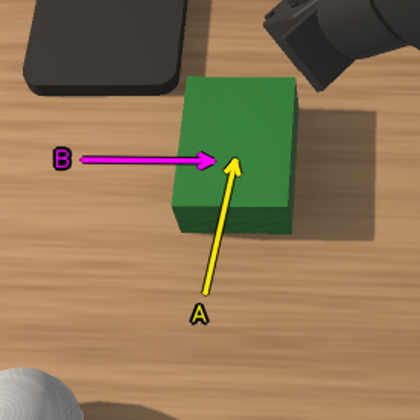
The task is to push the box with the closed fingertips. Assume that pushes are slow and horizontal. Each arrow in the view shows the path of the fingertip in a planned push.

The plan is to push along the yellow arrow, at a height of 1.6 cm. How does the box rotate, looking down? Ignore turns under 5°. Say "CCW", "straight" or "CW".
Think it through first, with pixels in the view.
The push goes from (205, 292) to (235, 160).
In the view, it goes mostly up.
The center of mass is at (238, 154).
The push's line passes through the center of mass.
Pushing up, through the center of mass, slides it with almost no turn.
Answer: straight
